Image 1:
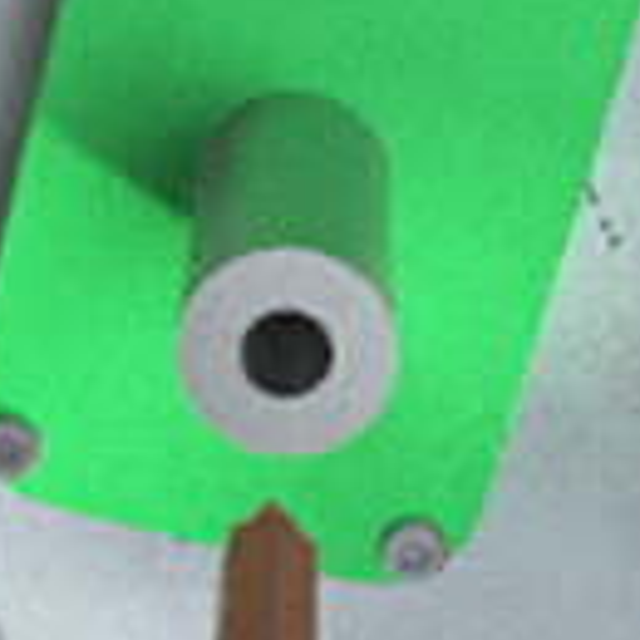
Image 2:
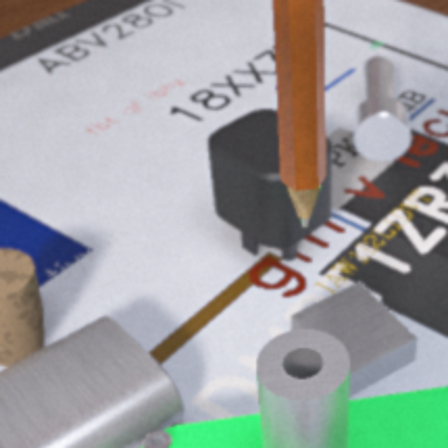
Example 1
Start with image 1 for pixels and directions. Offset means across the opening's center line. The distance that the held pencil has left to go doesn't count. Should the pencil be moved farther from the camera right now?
Yes

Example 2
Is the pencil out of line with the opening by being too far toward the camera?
Yes

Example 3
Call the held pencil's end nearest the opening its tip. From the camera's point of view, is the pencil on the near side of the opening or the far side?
The near side.
